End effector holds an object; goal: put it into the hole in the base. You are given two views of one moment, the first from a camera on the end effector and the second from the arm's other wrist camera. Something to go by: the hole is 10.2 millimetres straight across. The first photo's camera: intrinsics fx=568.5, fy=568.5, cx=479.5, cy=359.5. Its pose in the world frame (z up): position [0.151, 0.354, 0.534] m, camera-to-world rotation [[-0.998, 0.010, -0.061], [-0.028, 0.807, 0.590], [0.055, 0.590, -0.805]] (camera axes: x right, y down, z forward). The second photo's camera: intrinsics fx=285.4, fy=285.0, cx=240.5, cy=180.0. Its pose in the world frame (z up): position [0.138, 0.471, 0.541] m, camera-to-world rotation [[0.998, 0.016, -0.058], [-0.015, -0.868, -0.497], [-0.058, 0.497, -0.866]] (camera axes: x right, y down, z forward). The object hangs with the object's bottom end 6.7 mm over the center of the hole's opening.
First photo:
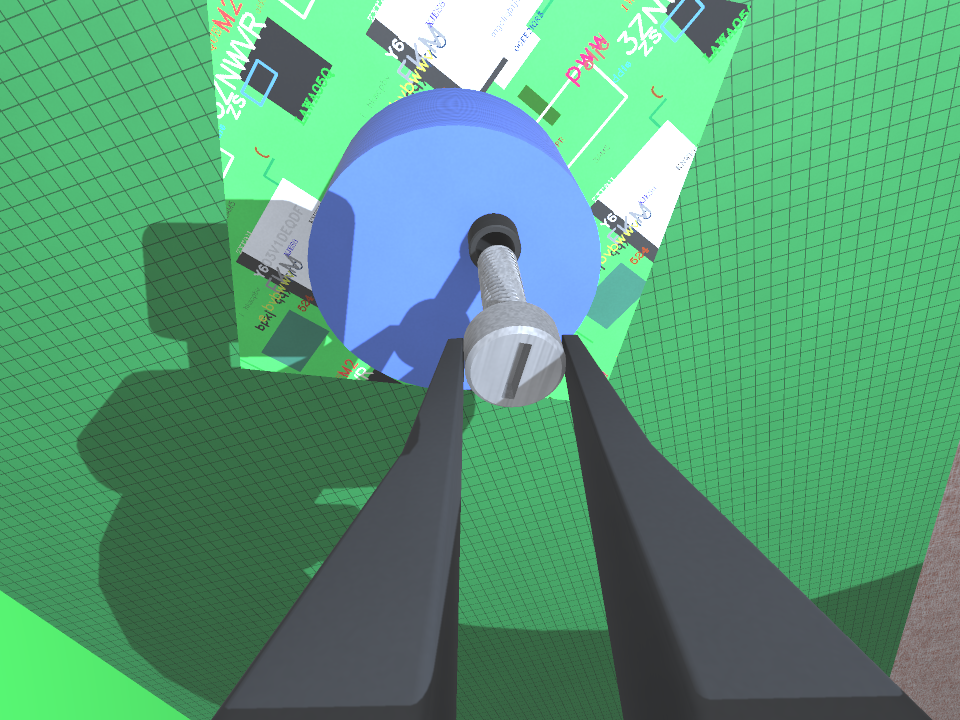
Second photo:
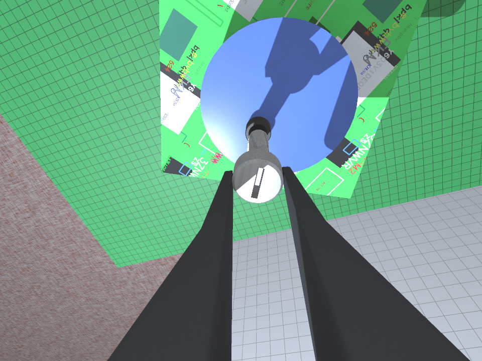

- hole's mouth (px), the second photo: (258, 133)
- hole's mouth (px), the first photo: (495, 250)
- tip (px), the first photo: (497, 262)
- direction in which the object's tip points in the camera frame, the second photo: [0.06, -0.50, 0.87]
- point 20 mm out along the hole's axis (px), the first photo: (501, 288)
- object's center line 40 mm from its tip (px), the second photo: (257, 177)
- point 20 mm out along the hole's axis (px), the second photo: (257, 149)
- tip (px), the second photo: (258, 138)
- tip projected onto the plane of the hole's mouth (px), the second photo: (258, 133)
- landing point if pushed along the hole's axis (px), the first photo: (494, 250)
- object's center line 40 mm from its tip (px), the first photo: (513, 356)
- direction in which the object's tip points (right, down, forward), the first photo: [-0.06, -0.59, 0.81]

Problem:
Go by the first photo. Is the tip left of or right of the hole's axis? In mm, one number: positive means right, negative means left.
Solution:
-0.1
